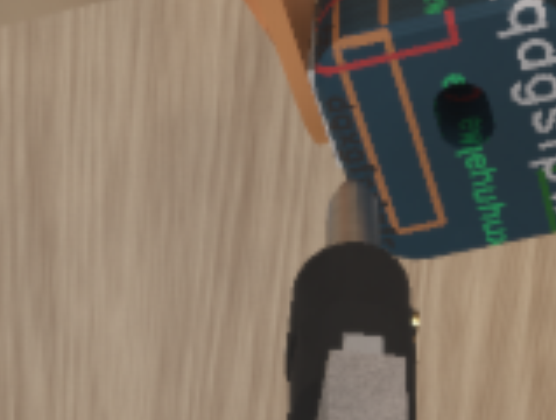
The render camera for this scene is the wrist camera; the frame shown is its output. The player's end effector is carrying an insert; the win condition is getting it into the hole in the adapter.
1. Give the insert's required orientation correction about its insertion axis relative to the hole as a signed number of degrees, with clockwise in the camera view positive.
-24°
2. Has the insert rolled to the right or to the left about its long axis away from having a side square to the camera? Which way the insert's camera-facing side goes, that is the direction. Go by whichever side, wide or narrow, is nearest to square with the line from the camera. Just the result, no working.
right
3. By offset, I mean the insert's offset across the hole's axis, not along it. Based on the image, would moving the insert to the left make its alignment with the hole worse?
Yes
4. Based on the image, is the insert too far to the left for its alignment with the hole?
Yes
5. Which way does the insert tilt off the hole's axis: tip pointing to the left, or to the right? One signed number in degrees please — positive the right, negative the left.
0
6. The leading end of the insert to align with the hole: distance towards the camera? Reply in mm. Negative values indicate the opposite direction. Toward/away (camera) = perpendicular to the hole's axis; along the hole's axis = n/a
-2.9
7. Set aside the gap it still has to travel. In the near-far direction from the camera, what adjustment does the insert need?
Move it farther from the camera.
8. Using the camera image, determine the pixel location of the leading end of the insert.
[351, 198]
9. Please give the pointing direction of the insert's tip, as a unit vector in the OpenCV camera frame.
[0.00, -0.71, 0.71]
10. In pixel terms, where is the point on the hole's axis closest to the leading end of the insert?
[472, 212]
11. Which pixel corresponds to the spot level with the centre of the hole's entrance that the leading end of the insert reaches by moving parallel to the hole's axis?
[352, 102]
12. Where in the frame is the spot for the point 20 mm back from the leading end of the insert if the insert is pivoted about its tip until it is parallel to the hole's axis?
[350, 317]
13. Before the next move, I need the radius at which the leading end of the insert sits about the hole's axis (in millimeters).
14.1
